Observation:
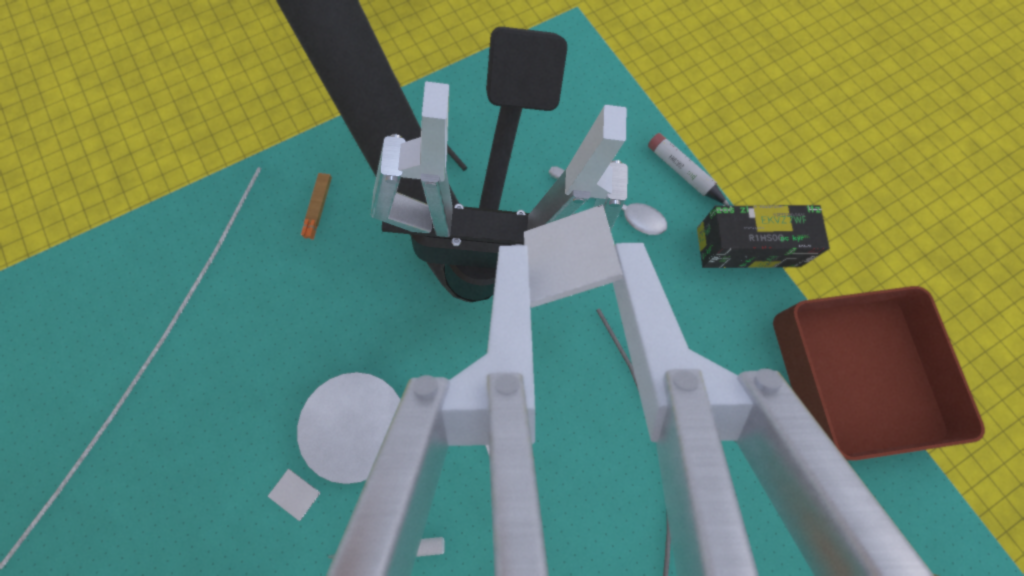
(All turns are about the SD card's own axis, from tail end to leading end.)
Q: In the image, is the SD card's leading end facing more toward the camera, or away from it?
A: Away
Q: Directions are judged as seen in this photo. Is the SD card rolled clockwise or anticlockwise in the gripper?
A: Anticlockwise
